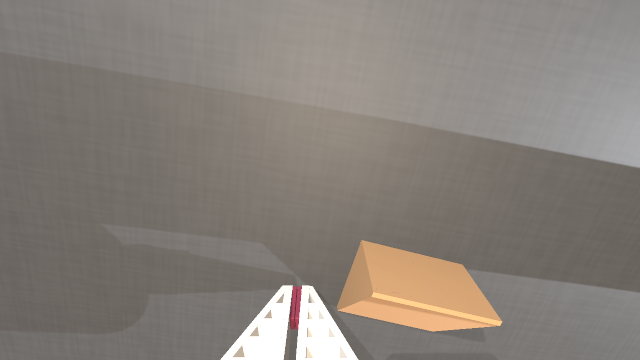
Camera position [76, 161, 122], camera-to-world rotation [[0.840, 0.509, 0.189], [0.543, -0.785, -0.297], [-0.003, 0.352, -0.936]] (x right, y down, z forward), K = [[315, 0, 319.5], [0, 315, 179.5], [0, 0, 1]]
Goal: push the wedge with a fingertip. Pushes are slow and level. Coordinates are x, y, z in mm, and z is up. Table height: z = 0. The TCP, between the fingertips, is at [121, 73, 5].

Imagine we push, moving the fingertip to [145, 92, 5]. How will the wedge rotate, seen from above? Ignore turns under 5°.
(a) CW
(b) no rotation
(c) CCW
b
